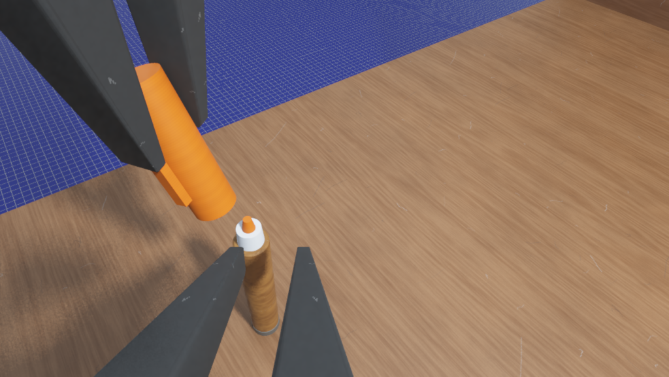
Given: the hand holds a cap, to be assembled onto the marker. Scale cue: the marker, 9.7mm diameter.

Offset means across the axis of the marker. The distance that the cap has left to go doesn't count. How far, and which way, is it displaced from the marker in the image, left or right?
8.4 mm left
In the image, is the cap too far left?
Yes
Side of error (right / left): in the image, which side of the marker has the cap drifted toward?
Left
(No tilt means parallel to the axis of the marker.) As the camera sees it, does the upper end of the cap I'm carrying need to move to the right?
Yes
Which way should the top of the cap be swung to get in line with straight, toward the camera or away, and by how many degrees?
Toward the camera, 12°
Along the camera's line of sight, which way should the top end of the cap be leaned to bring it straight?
Toward the camera
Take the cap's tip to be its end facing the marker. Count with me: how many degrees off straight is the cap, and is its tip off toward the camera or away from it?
12 degrees, toward the camera.
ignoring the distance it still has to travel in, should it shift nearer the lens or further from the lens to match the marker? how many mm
further from the lens, 3.0 mm
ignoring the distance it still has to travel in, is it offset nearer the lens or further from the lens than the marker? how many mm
nearer the lens, 3.0 mm
